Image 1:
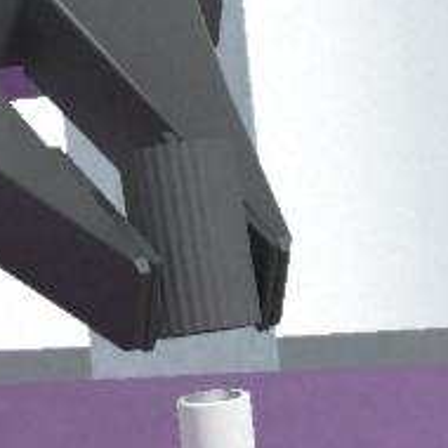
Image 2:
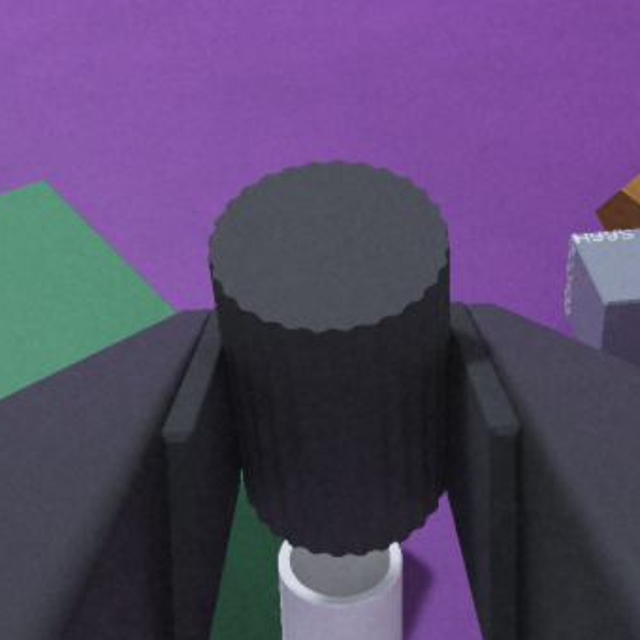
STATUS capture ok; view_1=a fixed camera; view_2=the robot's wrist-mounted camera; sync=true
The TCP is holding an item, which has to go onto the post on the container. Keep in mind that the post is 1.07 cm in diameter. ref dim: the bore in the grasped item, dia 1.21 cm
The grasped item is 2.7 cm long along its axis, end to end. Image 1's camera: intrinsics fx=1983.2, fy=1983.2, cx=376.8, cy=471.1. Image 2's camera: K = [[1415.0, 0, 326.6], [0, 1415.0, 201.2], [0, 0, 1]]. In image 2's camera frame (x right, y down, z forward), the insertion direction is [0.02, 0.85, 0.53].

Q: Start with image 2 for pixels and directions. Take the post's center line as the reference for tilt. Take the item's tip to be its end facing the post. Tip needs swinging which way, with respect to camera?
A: Toward the camera.
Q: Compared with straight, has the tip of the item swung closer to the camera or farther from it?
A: farther
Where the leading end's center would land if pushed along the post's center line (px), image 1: (211, 398)
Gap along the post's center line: 0.010 m
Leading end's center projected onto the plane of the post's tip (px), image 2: (347, 553)
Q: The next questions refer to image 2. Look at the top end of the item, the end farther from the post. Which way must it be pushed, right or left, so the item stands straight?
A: Right
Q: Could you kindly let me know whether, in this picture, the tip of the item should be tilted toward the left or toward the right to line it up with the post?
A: The tip should be tilted toward the left.
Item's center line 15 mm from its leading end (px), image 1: (188, 229)
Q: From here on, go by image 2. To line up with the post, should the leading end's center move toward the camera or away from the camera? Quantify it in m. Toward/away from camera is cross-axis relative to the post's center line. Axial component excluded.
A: Toward, 0.001 m
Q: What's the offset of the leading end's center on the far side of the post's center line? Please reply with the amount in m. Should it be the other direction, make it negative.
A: 0.001
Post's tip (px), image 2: (340, 558)
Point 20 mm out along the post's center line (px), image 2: (336, 377)
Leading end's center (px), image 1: (204, 332)
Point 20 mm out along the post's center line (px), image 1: (198, 261)
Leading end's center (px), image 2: (345, 468)
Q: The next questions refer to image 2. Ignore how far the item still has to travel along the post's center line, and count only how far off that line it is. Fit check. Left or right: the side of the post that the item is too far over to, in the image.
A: Right
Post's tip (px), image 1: (213, 397)
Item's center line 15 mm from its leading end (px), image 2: (336, 349)
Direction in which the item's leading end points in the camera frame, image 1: [0.15, 0.99, 0.05]
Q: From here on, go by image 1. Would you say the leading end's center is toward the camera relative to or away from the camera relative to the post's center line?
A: Toward
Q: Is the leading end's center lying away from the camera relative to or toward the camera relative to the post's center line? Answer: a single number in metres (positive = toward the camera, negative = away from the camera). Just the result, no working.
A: 0.001
